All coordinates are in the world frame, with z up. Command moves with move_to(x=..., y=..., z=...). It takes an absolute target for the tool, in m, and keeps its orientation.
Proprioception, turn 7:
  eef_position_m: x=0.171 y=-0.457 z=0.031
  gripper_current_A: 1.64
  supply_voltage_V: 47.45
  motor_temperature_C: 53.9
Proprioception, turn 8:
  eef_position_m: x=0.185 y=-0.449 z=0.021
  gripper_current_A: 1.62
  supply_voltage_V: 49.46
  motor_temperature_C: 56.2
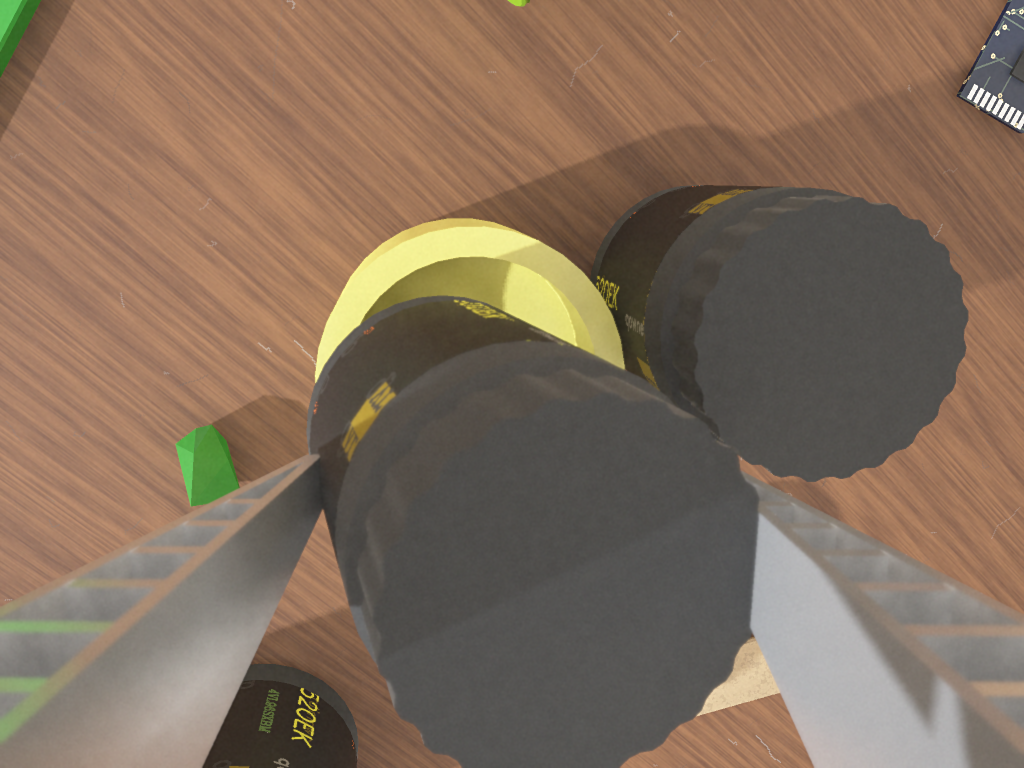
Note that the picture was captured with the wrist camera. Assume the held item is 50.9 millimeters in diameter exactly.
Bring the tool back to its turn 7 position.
move_to(x=0.171, y=-0.457, z=0.031)
